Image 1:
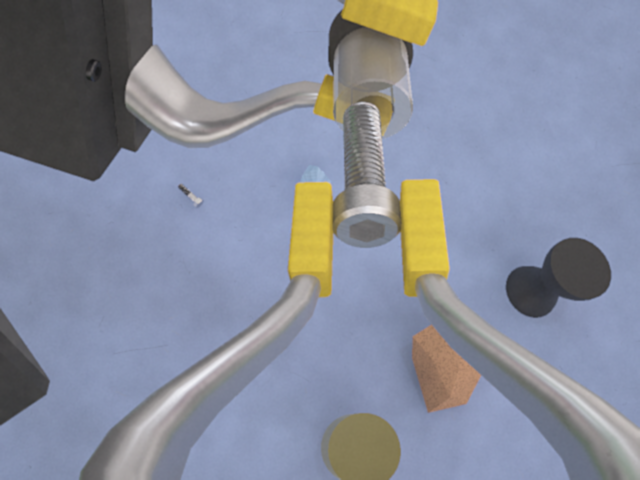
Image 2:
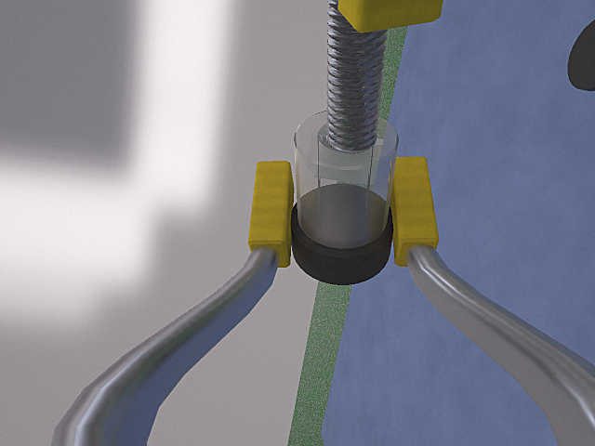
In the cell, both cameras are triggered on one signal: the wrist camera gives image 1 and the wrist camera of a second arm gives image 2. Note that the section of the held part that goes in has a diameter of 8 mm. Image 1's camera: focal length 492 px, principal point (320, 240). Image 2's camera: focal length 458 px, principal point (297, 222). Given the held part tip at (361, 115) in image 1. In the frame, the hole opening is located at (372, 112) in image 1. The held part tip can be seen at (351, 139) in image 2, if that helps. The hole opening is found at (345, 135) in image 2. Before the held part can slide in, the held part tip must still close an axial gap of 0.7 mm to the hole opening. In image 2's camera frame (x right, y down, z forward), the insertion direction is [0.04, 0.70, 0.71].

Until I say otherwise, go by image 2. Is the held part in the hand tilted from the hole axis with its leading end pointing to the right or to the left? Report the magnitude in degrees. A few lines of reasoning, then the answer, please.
Leading end at (351, 139)
10 mm back along its center line: (354, 80)
If it were straight, that would be at (355, 81)
The difference has a component of 0.4 px to the left
At about 7.11 px/mm, that's 0.4 / 7.11 = 0.1 mm
Its rear end leans asin(0.1 / 10) = 1° that way, so its leading end points to the right
Answer: 1° right
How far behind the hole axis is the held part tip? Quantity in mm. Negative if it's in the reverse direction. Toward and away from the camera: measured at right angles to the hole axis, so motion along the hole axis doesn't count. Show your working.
Image 2: leading end at (351, 139), hole at (345, 135)
Image 1: leading end at (361, 115), hole at (372, 112)
Let g be the gap along the axis, d the offset away from image 2's camera, and s the offset to the right in image 2
s ≈ 0.9 mm
In image 2 it looks -0.7 mm out along the axis: 0.82 g + 0.57 d = -0.7
In image 1 it looks -2.4 mm across the axis (right is positive): 0.91 d - 0.41 s = -2.4
Solving: g = 0.7 mm, d = -2.2 mm
Answer: -2.2
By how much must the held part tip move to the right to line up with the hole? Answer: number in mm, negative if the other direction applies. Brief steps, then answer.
Leading end at (351, 139), hole at (345, 135)
Gap along the axis ≈ 0.7 mm
Pushed straight in, it lands at (351, 143)
Its miss has a component of 5.9 px to the right
Scale that way ≈ 6.29 px/mm
Offset = 5.9 / 6.29 = 0.9 mm
Answer: -0.9
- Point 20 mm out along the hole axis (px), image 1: (376, 184)
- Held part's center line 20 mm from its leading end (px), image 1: (365, 187)
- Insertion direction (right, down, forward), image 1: [0.03, -0.82, 0.56]
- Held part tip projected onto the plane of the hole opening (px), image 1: (361, 113)
